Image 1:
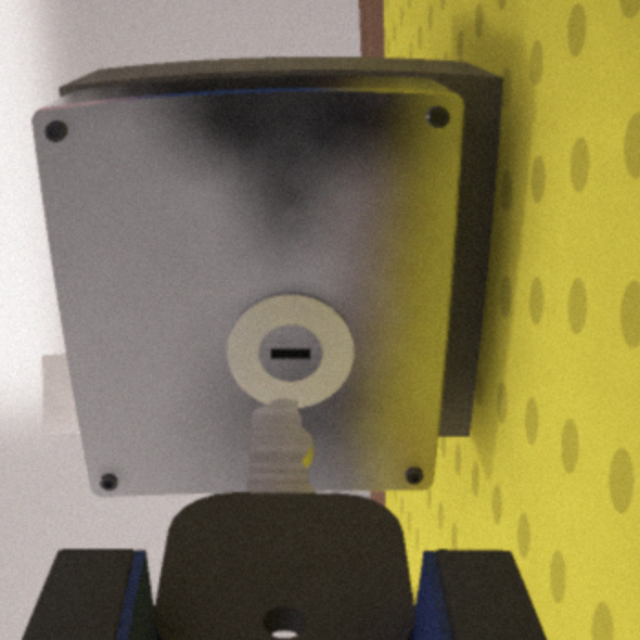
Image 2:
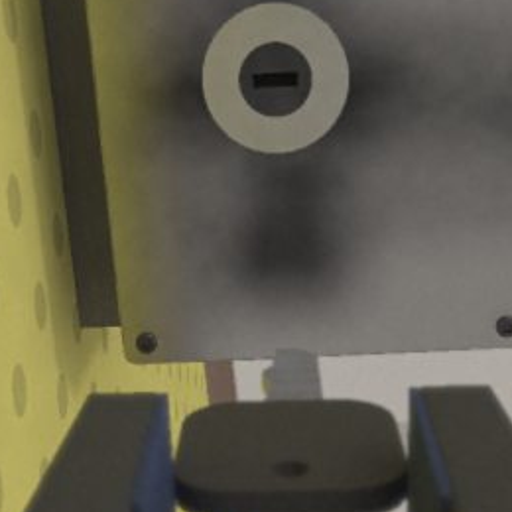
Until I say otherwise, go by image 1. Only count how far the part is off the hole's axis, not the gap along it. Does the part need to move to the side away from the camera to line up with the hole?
Yes
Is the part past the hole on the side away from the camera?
No
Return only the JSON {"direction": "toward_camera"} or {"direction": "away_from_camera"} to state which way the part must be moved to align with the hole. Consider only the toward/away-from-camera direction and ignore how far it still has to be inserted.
{"direction": "away_from_camera"}
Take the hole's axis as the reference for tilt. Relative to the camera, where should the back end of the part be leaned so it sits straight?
Toward the camera
